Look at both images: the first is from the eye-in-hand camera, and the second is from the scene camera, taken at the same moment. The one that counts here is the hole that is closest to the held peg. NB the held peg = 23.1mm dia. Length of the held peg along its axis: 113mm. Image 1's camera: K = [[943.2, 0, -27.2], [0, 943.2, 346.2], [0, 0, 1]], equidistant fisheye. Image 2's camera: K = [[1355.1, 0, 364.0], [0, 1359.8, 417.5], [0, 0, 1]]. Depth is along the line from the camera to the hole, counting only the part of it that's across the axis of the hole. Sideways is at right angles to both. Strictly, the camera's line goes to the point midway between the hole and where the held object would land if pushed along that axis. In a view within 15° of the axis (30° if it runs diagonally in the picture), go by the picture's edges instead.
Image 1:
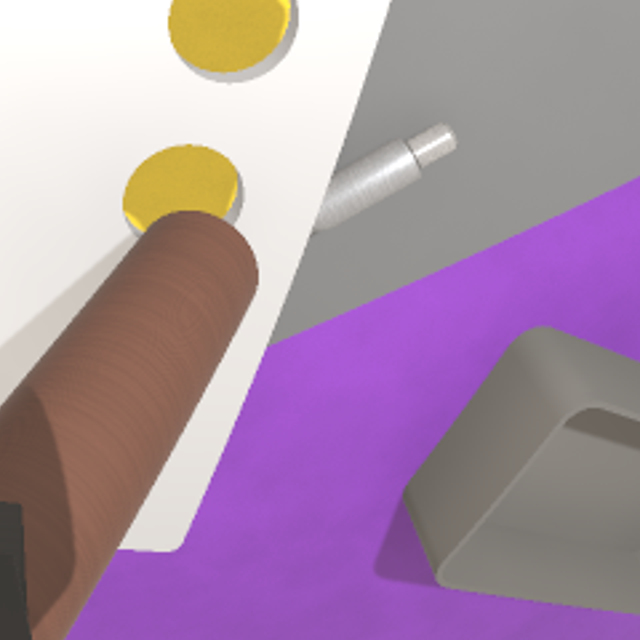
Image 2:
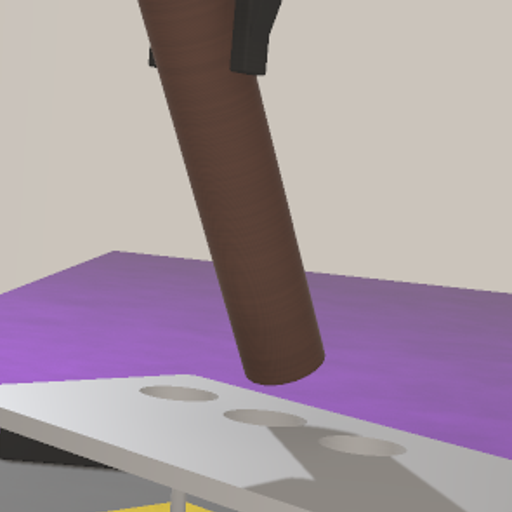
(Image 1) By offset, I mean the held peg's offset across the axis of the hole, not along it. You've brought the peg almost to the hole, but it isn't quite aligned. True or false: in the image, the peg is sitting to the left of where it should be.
True
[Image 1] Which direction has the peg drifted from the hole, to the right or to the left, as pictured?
It has drifted to the left.
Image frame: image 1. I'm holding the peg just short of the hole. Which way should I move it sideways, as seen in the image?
Right.
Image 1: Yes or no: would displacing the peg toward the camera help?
Yes
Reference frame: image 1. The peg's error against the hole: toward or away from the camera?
Away
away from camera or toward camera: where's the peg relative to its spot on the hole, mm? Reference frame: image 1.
away from camera, 4 mm
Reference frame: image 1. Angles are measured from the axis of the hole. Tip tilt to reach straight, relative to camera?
15° toward the camera.
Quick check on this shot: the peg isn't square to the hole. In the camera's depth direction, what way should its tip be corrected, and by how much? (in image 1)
Toward the camera, 15°
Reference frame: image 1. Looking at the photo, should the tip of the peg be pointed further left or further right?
It should be pointed further left.
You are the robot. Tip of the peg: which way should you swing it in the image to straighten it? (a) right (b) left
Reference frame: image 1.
b
